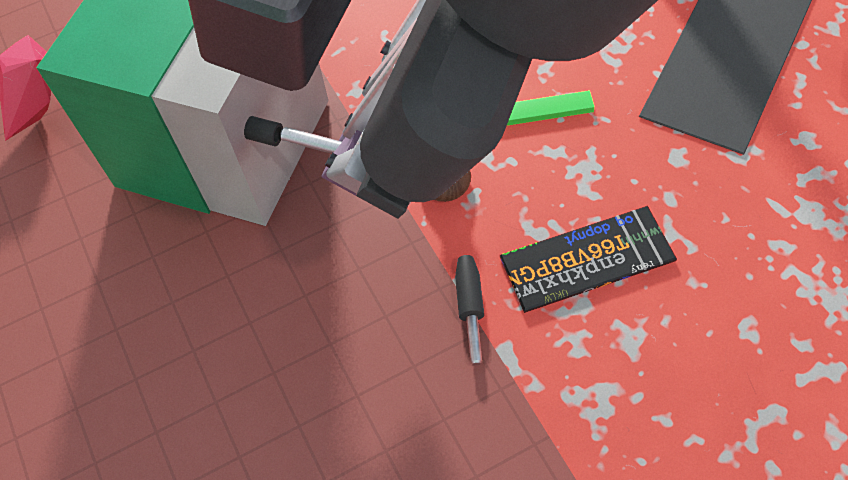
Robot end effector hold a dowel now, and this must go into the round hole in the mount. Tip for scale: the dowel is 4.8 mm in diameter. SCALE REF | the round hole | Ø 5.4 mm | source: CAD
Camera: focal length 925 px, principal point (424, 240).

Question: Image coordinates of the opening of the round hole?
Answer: (277, 134)
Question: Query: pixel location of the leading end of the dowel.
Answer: (282, 133)
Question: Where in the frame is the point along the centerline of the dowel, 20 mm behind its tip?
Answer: (336, 147)
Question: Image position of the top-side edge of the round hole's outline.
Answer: (279, 127)
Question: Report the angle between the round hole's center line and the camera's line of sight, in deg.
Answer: 67°
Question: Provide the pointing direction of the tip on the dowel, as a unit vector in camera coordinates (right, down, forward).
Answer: [-0.94, -0.26, 0.22]
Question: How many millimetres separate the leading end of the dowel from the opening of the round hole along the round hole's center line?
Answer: 1.4 mm
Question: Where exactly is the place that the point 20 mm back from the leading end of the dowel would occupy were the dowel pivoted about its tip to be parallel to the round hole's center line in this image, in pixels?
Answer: (336, 147)
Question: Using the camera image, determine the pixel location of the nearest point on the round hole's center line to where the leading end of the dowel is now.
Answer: (281, 135)
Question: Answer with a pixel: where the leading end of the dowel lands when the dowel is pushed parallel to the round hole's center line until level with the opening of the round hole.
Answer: (278, 132)
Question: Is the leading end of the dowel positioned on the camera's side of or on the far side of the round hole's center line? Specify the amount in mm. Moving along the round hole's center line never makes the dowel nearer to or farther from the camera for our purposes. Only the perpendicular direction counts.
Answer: Camera's side, 0.1 mm
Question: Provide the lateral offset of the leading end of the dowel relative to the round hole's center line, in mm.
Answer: 0.9 mm
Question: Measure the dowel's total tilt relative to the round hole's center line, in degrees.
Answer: 0°
